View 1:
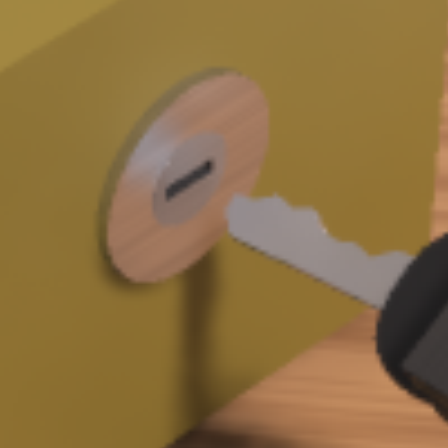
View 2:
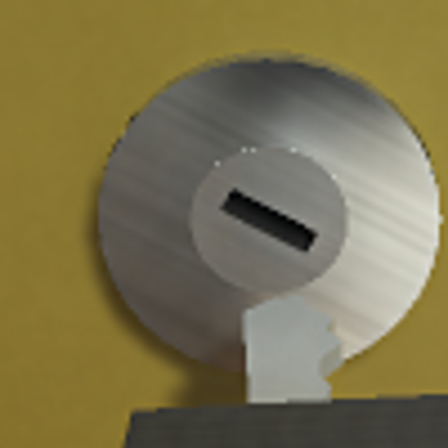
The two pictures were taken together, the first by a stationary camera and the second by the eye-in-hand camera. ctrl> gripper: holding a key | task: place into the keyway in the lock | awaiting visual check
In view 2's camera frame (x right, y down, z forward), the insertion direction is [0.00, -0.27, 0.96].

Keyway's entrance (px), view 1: (189, 179)
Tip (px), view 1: (233, 204)
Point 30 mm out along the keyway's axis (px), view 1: (353, 283)
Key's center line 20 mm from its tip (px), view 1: (342, 256)
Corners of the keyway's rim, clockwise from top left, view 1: (166, 187), (213, 157), (212, 171), (166, 201)
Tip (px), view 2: (289, 307)
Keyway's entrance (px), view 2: (269, 221)
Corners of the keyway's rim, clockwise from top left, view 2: (232, 188), (318, 232), (305, 254), (219, 209)
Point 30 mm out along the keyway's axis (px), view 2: (258, 383)
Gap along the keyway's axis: 3.8 mm
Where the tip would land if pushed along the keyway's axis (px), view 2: (290, 288)
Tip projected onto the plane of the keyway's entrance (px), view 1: (213, 191)
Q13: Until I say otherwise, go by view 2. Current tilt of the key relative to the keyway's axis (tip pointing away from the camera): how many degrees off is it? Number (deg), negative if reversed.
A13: 7
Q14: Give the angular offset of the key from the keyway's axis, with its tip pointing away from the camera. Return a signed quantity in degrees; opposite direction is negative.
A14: 7
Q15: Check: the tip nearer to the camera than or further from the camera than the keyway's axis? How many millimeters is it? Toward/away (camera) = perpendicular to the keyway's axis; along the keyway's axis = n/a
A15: 6.6 mm further
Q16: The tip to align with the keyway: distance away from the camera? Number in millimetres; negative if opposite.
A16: -6.6
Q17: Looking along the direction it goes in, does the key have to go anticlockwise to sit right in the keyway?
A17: No
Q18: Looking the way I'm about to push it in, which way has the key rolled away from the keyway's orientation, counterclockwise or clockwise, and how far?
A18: Counterclockwise, 33°.
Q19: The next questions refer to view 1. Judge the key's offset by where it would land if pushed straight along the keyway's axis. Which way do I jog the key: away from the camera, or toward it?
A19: toward
